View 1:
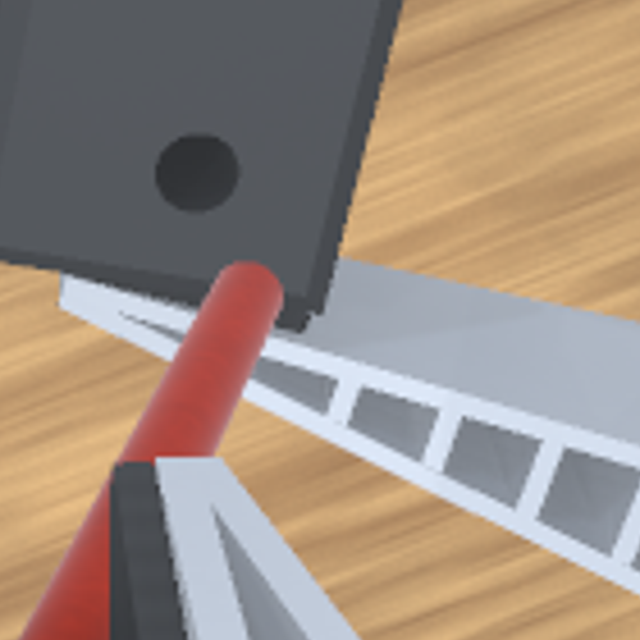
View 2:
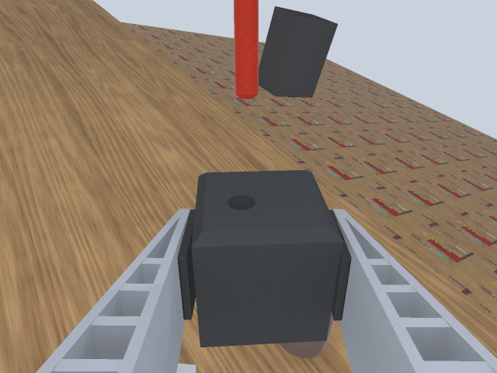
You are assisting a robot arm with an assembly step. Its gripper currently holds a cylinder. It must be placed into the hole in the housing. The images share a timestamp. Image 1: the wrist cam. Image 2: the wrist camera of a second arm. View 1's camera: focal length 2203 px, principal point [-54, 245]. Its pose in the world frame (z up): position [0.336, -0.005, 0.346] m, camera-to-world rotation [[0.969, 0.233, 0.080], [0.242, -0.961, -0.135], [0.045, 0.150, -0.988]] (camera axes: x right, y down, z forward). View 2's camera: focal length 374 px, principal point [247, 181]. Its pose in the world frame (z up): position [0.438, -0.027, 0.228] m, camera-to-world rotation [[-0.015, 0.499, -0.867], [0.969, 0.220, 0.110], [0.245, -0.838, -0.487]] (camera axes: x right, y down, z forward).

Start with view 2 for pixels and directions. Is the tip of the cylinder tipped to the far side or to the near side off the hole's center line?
near side
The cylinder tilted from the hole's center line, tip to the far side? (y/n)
no
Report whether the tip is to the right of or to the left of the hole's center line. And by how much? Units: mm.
right, 1.1 mm
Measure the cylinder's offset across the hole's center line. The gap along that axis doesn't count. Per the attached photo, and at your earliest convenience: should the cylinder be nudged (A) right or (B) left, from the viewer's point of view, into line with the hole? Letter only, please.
B
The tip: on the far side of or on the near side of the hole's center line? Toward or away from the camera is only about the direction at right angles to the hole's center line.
near side
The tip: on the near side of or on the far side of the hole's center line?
near side
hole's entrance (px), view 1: [197, 173]
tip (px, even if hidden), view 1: [249, 291]
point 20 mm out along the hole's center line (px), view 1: [224, 276]
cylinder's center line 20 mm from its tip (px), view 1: [191, 407]
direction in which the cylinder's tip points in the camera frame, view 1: [0.29, -0.31, 0.90]
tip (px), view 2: [246, 98]
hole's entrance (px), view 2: [241, 202]
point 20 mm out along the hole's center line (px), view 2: [241, 119]
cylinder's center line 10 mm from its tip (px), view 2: [246, 44]
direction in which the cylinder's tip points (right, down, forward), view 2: [0.01, 0.97, 0.24]
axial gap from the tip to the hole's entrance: 24.5 mm
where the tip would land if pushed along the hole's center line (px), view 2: [246, 204]
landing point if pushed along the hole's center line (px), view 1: [213, 162]
